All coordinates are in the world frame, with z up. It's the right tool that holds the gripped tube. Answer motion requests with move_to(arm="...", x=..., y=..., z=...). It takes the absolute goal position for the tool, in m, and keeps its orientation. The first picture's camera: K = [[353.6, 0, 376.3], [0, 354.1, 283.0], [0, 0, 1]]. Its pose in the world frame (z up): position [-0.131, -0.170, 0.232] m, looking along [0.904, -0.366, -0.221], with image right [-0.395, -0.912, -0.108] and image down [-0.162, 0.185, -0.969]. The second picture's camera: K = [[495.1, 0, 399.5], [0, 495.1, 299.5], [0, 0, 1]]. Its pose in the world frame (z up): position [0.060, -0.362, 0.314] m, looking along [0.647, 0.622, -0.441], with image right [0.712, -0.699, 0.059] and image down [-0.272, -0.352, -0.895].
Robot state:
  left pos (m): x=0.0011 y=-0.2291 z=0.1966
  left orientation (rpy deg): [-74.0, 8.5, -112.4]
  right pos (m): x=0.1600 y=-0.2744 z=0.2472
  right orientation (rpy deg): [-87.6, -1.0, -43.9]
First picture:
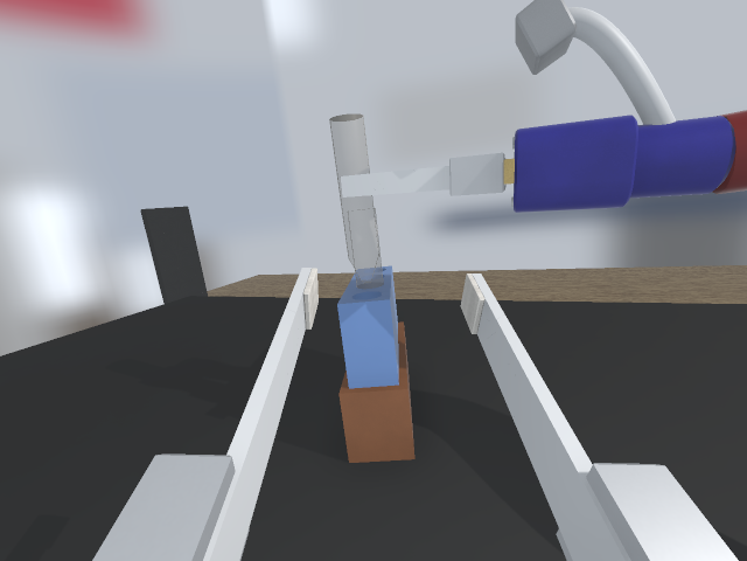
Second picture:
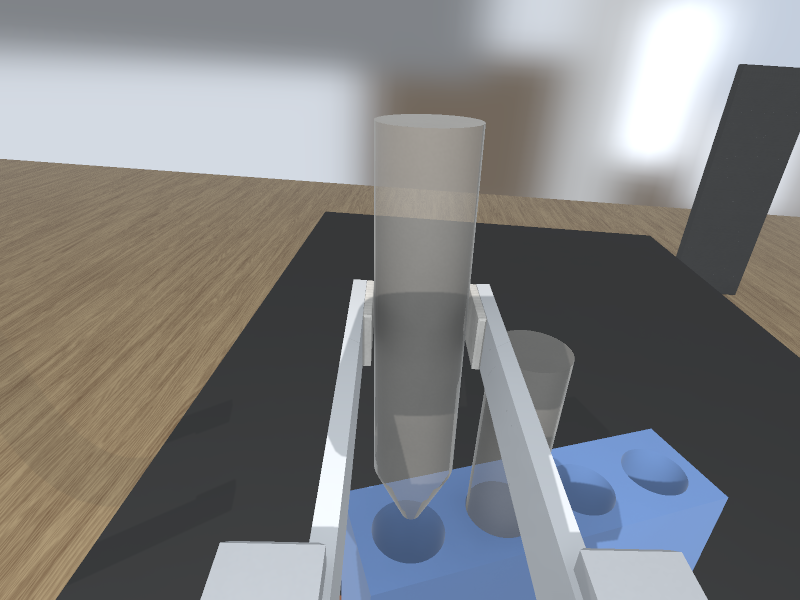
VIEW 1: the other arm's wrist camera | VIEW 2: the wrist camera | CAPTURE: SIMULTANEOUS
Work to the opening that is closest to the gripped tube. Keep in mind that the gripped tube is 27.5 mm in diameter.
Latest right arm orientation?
[-87.6, -1.0, -43.9]
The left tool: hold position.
move_to(arm="left", x=0.0011, y=-0.2291, z=0.1966)
